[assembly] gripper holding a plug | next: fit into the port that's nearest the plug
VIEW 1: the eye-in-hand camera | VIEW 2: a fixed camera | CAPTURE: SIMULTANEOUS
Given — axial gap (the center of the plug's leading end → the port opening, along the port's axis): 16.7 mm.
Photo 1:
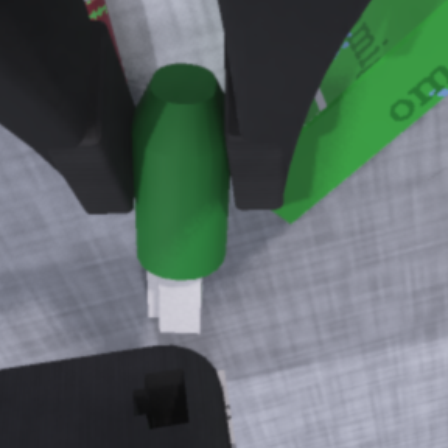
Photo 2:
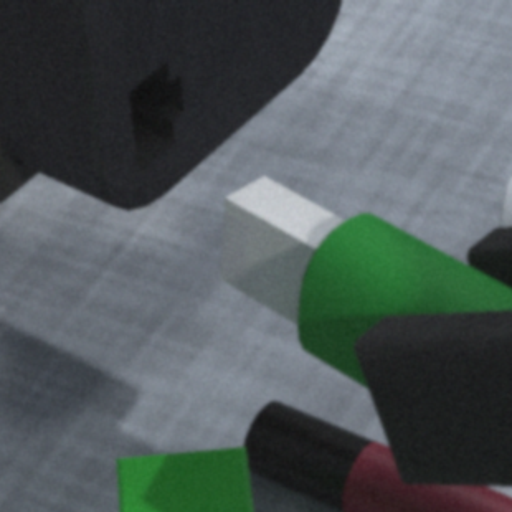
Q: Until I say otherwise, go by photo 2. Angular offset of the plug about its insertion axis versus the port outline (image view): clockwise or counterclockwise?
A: clockwise
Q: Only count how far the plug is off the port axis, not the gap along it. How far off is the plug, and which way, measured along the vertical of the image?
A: 8 mm toward the bottom
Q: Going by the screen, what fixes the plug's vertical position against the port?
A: Bring it higher
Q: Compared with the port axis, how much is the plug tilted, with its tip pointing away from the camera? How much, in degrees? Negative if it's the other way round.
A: 4.4
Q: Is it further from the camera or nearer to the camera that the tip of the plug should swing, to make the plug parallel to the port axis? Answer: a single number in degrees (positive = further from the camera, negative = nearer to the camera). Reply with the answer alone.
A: -4.4
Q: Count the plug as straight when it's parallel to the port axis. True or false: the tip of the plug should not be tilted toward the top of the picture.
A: True
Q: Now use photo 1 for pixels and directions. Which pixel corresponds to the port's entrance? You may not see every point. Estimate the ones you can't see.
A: (166, 397)
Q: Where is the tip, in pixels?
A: (182, 308)
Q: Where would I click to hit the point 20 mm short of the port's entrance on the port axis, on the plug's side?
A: (151, 324)
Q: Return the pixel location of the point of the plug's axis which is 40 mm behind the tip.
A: (183, 111)
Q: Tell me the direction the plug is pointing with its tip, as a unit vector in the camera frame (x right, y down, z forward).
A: [-0.10, 0.76, 0.64]
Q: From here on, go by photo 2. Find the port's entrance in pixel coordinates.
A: (152, 118)
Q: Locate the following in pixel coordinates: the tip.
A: (240, 227)
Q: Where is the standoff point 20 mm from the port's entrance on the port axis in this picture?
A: (287, 175)
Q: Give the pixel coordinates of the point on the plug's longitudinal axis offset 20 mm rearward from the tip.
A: (371, 302)
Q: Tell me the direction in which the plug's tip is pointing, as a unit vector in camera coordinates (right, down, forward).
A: [-0.69, -0.46, 0.56]
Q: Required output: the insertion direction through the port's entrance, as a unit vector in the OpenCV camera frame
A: [-0.76, -0.40, 0.51]
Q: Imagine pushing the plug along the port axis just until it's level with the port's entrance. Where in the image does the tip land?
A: (129, 178)
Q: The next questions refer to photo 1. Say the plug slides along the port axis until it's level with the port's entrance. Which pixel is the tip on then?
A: (191, 368)
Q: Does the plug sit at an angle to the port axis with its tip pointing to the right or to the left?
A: Left
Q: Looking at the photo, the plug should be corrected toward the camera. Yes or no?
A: Yes
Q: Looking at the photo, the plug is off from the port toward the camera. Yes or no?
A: No
